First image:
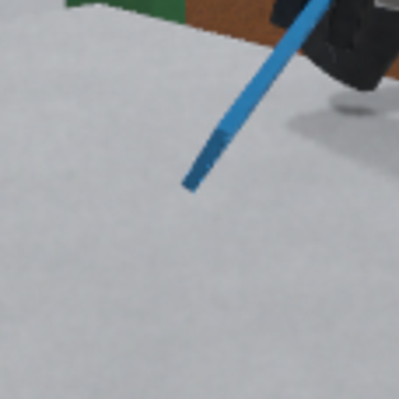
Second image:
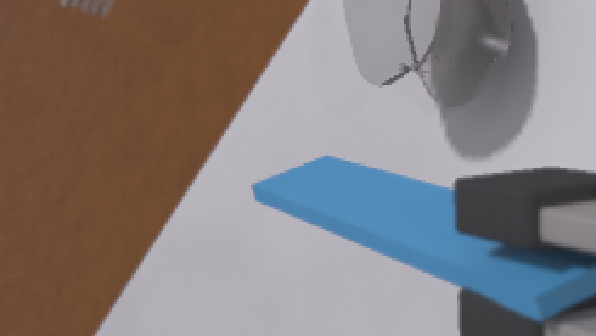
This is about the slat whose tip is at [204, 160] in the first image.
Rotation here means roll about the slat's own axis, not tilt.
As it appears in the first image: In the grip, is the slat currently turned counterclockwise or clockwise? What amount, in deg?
clockwise, 16°
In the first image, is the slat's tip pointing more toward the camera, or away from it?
toward
